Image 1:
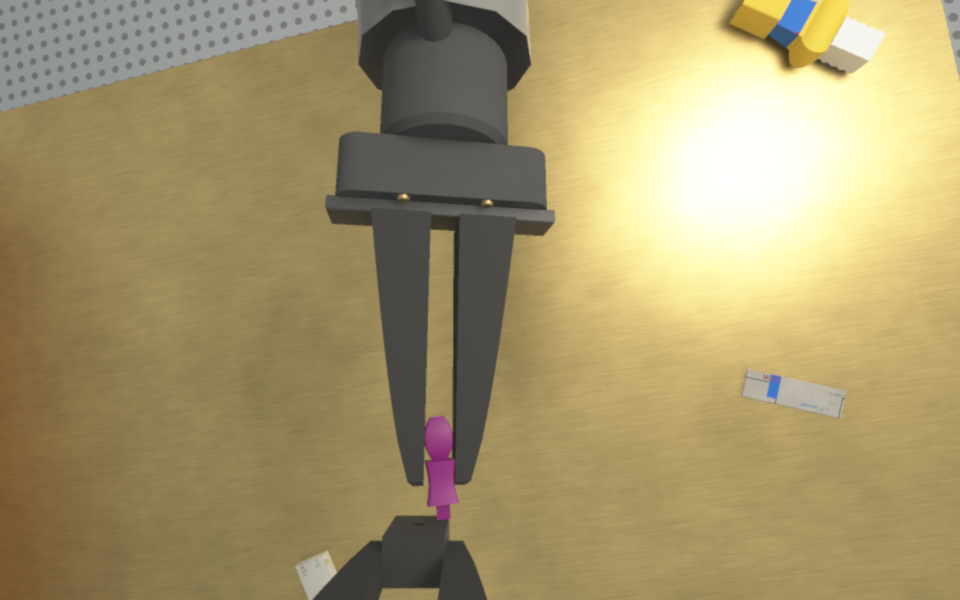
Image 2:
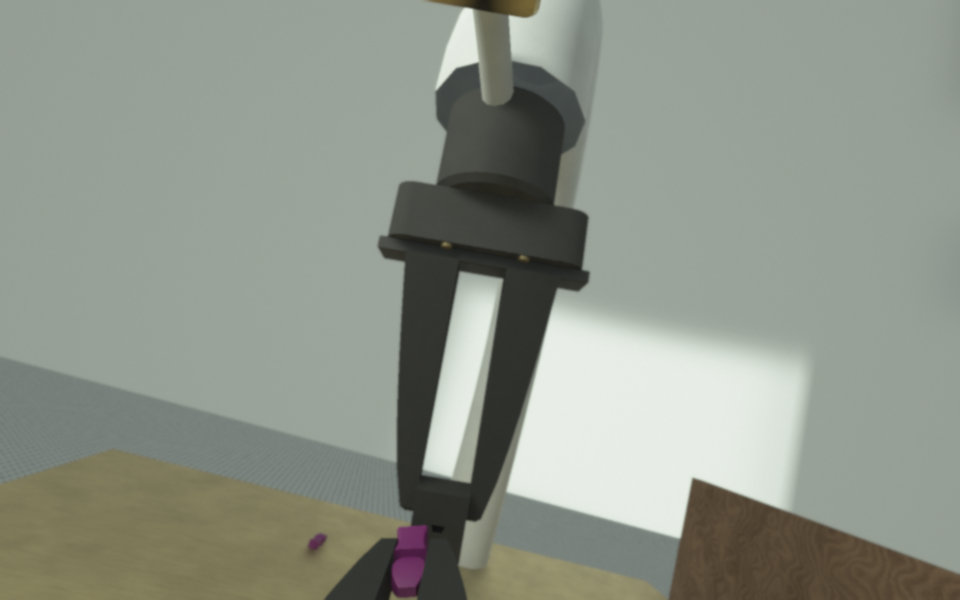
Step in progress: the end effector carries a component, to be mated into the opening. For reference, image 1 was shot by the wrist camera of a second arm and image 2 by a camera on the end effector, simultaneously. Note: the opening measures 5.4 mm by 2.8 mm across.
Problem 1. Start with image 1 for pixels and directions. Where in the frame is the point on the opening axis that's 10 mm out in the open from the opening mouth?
(419, 495)

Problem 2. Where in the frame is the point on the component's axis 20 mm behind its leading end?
(439, 461)

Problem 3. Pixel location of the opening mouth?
(418, 524)

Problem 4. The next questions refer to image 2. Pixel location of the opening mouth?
(437, 529)

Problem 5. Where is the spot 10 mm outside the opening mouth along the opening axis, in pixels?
(435, 542)

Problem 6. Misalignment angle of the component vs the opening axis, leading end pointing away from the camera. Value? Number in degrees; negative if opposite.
-1

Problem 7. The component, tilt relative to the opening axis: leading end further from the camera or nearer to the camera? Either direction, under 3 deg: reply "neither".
neither

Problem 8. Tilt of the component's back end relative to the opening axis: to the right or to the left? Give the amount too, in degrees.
right, 5 deg

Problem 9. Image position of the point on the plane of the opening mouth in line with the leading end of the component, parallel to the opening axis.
(414, 528)

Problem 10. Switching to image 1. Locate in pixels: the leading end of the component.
(443, 518)

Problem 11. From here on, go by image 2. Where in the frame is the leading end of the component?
(413, 530)

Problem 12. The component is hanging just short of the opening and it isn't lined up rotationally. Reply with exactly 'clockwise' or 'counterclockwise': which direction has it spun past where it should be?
counterclockwise

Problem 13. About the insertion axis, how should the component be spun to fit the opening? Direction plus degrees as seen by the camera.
CW 9°

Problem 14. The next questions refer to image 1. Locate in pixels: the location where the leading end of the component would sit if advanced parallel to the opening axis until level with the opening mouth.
(443, 523)
